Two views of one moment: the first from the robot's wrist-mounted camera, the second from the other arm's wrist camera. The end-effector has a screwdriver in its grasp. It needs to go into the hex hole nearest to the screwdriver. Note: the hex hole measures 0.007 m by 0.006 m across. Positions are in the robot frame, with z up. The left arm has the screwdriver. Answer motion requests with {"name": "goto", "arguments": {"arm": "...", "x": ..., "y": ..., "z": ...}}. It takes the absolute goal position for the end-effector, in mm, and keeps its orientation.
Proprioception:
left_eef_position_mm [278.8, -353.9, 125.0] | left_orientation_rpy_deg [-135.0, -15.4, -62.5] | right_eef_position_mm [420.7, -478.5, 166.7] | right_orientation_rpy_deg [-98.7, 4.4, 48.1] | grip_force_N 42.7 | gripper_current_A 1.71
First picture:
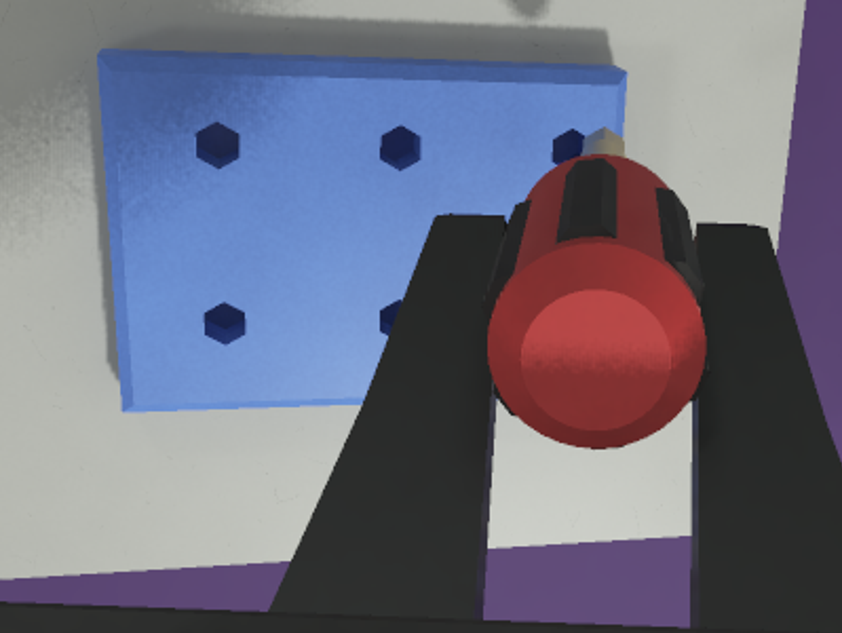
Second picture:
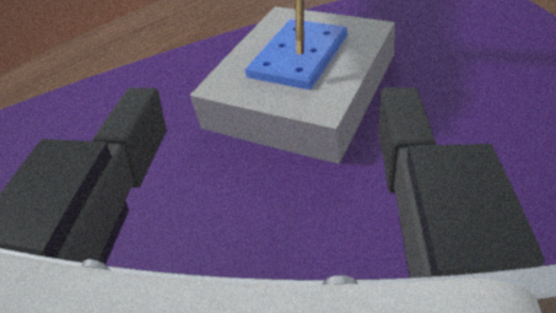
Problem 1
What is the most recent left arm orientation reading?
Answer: [-135.0, -15.4, -62.5]

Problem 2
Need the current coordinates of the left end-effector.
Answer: [278.8, -353.9, 125.0]
